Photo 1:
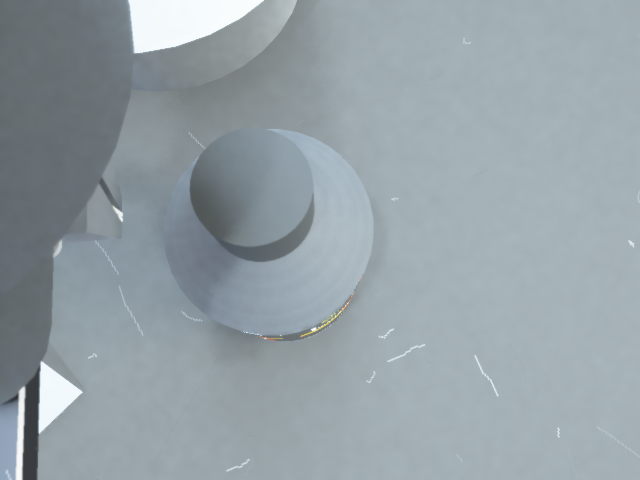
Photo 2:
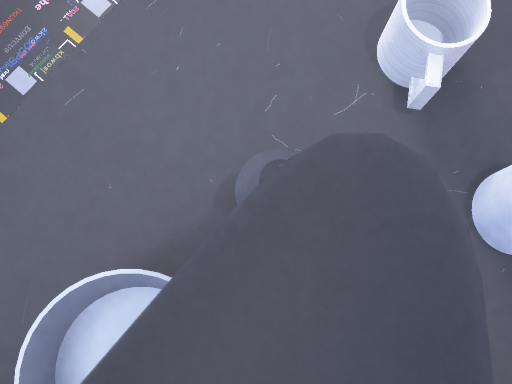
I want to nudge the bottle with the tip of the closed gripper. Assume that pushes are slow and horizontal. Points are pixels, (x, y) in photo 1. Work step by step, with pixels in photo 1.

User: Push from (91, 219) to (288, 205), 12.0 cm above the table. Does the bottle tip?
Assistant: Center of mass: (278, 251)
The push is 12.0 cm up, and the edge of the base is 3.1 cm past the center of mass.
Tipping takes table friction over about 0.3, and most tables have more.
Answer: Yes.
